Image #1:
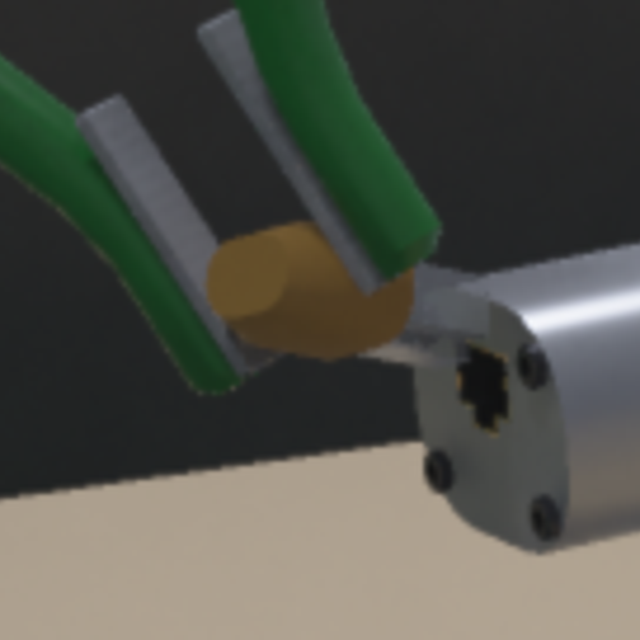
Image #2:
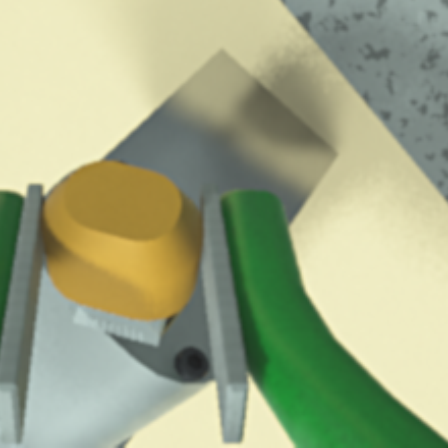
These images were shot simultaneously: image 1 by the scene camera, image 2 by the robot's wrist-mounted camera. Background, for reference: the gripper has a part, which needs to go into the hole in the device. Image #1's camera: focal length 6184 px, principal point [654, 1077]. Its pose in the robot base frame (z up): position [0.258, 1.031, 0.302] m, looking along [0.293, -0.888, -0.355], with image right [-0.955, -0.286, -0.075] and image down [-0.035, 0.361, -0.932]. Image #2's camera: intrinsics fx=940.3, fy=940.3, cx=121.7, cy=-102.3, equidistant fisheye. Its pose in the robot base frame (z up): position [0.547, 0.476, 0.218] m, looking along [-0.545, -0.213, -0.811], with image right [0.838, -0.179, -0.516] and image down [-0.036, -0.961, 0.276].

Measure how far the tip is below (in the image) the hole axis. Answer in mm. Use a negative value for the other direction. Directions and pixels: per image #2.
+0.7
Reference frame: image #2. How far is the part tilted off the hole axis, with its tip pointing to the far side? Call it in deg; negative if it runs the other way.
+24
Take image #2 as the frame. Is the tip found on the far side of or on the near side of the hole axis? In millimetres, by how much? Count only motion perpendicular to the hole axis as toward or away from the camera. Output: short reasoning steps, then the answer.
Image #2: tip at [122, 313], hole at [141, 290]
Image #1: tip at [451, 316], hole at [482, 379]
Let g be the gap along the axis, d the offset away from image #2's camera, and s the offset downward in image #2
s ≈ 0.7 mm
In image #2 it looks -3.9 mm out along the axis: 0.64 g + 0.77 d = -3.9
In image #1 it looks -7.4 mm across the axis (down is positive): 0.93 d - 0.36 s = -7.4
Solving: g = 3.2 mm, d = -7.7 mm
Answer: 7.7 mm to the near side
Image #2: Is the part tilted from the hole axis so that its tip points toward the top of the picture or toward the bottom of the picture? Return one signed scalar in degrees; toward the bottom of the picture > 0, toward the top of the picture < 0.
+16
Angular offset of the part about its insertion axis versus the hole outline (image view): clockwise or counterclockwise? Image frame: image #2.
counterclockwise
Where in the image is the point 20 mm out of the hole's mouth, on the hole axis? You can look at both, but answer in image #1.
[320, 412]
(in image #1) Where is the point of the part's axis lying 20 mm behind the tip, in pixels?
[326, 291]
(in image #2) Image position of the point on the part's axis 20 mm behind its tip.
[122, 250]
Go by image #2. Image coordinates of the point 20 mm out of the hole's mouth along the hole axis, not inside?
[216, 221]
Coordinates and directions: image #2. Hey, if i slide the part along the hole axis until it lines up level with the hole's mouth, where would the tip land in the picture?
[111, 322]
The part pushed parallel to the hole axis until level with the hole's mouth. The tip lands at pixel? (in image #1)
[476, 311]
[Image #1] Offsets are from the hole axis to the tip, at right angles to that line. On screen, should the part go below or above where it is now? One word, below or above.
below
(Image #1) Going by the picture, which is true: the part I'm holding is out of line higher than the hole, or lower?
higher
